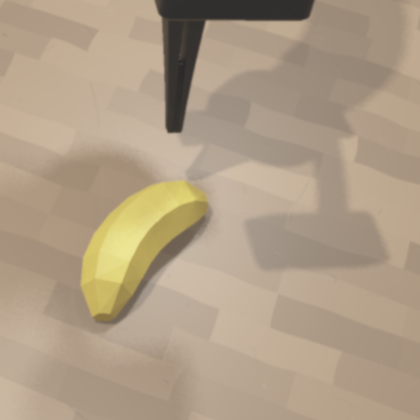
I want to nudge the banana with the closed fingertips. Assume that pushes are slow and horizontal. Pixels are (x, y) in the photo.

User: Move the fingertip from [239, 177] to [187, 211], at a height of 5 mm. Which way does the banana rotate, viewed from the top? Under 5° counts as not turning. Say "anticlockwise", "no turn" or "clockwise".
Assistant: no turn

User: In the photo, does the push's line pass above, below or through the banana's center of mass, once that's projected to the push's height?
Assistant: Through it

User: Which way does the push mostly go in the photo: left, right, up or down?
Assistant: left
